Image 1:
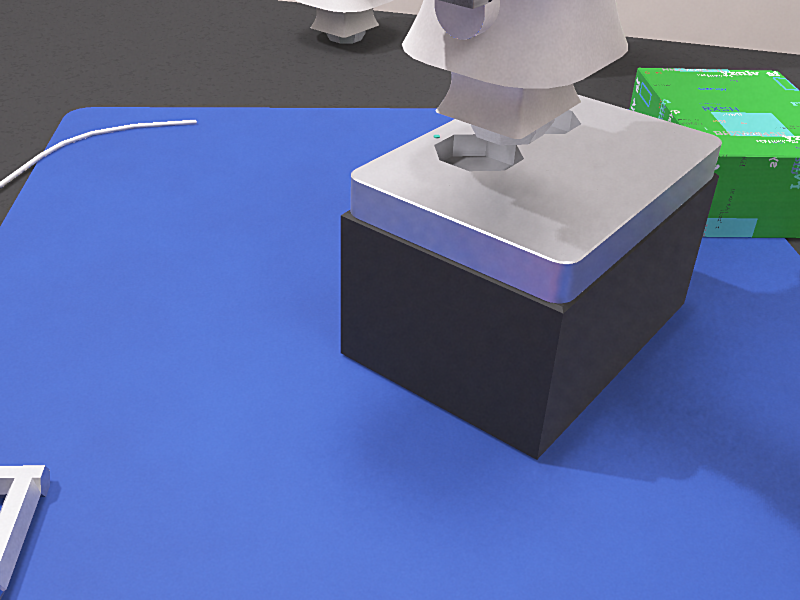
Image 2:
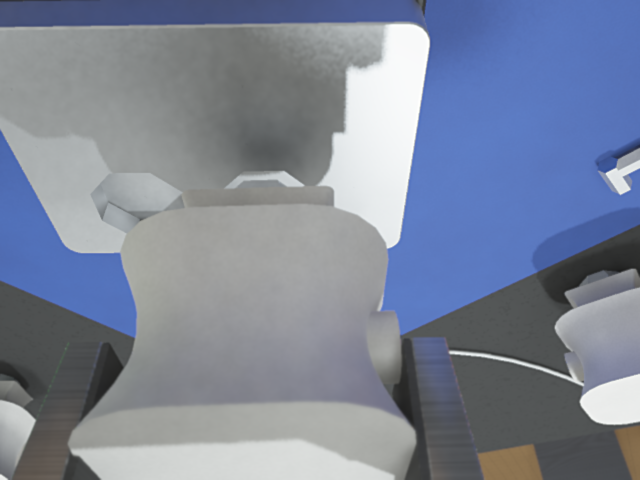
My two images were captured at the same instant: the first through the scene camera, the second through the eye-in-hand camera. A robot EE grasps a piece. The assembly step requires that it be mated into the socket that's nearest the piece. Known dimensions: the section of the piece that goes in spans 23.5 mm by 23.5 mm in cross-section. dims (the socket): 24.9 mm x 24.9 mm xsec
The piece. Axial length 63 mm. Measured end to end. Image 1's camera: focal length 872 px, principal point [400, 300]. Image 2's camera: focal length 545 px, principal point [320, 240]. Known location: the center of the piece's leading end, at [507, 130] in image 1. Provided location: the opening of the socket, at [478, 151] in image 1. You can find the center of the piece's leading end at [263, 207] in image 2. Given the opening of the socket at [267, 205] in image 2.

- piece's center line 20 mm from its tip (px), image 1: [514, 61]
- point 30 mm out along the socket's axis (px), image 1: [488, 51]
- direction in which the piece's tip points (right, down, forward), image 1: [-0.03, 0.81, 0.58]
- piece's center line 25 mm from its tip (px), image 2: [259, 288]
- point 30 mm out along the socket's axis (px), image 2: [261, 295]
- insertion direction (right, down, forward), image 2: [-0.01, -0.75, 0.66]
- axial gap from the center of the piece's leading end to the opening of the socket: 9.5 mm
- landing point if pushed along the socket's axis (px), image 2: [265, 181]
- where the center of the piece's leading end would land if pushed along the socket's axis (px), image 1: [503, 161]

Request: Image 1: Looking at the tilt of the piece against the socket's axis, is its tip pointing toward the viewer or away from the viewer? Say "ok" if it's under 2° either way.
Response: ok

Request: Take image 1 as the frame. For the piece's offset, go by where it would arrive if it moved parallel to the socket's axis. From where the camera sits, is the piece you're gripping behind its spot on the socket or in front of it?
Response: In front

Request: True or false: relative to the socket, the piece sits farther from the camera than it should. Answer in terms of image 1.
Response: False

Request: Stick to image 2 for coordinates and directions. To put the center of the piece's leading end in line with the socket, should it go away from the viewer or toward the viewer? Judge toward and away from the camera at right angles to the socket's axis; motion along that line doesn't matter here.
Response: away

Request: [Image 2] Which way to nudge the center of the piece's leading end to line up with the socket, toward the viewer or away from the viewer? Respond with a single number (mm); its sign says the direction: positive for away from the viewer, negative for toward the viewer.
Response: +8.7

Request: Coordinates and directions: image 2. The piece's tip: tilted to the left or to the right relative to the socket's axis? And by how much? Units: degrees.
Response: 1° left

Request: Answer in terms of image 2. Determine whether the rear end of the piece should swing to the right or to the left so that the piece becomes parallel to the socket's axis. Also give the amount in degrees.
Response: 1° left
